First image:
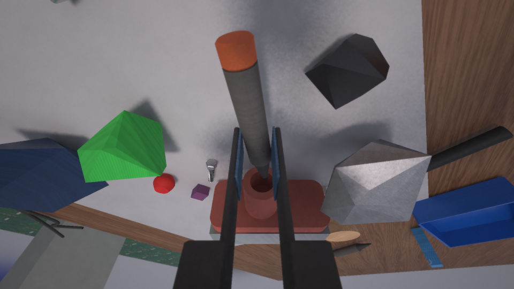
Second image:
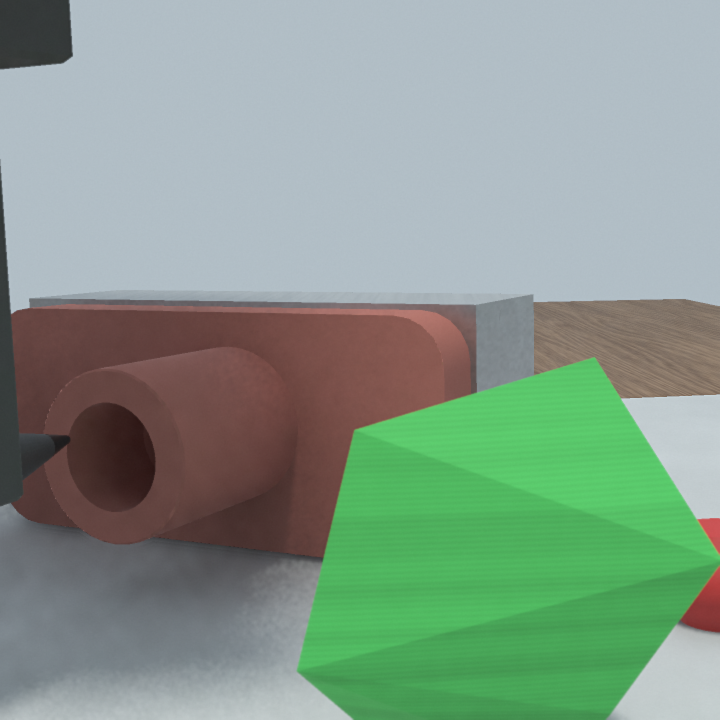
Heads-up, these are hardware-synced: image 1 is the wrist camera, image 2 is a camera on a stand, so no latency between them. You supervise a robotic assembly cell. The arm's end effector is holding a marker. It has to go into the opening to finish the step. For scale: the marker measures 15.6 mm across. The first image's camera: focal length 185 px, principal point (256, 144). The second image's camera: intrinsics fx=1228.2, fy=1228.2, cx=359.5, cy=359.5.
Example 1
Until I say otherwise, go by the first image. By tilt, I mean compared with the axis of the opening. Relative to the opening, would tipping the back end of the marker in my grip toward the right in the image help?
Yes
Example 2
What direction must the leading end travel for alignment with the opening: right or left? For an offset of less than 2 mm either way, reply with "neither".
left
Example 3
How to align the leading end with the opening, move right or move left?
left
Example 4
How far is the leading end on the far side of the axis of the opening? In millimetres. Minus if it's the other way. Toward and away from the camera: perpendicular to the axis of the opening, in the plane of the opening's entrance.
-4
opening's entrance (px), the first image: (262, 181)
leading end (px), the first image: (265, 180)
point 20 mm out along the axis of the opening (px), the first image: (262, 167)
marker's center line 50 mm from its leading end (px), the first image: (256, 137)
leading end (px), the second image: (66, 439)
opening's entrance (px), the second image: (110, 457)
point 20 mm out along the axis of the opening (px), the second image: (36, 478)
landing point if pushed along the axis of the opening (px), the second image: (97, 431)
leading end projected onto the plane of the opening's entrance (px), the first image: (265, 186)
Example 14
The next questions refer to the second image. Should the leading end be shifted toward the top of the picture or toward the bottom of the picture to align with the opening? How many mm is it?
down, 5 mm
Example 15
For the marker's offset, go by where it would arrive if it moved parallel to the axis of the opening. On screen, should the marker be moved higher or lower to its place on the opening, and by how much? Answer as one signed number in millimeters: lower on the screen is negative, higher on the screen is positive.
-5 mm
